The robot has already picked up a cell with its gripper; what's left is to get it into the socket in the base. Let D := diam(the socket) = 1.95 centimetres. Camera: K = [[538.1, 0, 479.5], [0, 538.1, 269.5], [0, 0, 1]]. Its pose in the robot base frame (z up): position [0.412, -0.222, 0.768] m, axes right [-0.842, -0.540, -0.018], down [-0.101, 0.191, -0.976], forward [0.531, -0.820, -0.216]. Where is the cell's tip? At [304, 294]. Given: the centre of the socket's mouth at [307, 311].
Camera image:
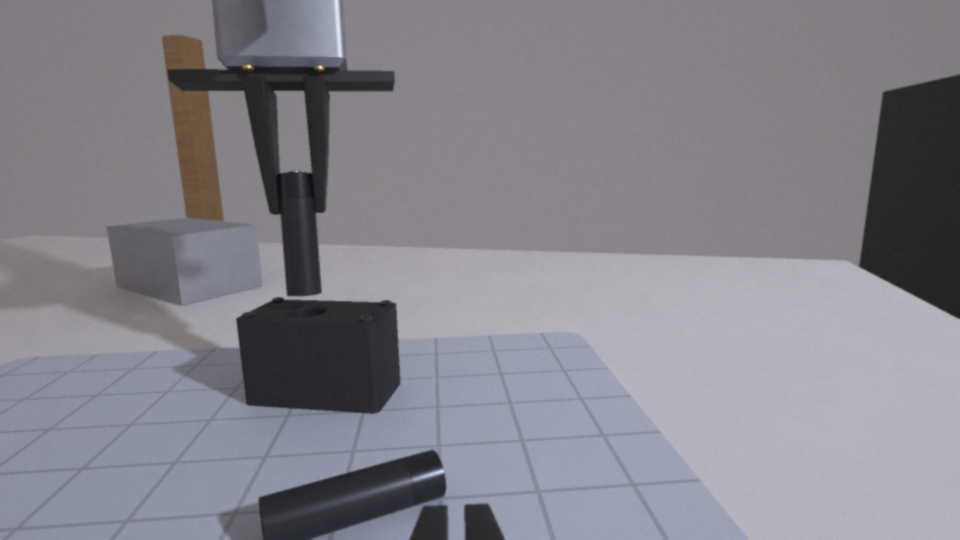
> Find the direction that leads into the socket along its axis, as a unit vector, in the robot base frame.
[0.00, 0.00, -1.00]

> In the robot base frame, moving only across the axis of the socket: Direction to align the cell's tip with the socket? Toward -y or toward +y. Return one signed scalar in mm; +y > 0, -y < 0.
-0.9

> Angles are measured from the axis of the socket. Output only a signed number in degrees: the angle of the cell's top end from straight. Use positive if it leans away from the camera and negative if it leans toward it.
8

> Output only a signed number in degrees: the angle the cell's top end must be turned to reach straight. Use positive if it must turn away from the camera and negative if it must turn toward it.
-8
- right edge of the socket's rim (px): [325, 309]
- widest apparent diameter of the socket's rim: 37 px
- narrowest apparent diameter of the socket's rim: 10 px
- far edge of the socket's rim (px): [306, 306]
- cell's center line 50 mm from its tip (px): [297, 201]
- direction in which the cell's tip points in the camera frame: [0.05, 1.00, 0.08]
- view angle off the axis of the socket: 74°
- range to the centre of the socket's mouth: 31.1 cm

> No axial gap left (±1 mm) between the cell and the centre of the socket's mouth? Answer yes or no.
no
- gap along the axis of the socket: 9.7 mm
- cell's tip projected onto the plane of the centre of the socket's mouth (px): [306, 311]
